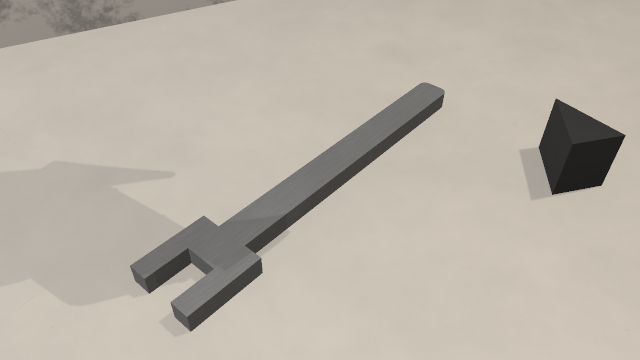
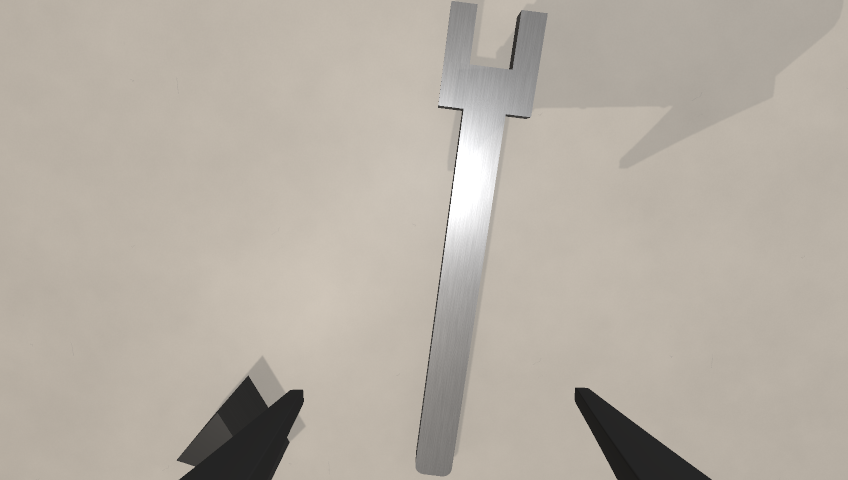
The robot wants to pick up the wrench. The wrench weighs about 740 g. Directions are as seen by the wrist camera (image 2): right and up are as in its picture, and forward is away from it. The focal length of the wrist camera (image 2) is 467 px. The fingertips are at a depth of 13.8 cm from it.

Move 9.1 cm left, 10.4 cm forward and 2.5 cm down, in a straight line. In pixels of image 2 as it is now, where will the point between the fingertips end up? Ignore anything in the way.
(257, 376)

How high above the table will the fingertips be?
4.8 cm

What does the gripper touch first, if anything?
Nothing

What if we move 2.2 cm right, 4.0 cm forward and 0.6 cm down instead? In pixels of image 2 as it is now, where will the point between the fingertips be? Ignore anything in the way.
(493, 377)

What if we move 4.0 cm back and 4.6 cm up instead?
(444, 236)

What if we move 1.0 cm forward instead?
(437, 384)

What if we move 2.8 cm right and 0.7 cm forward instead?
(527, 386)

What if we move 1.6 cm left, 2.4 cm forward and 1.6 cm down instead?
(391, 417)

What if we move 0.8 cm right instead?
(464, 394)

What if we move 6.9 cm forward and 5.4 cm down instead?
(433, 464)

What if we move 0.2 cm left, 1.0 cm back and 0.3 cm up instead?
(431, 395)
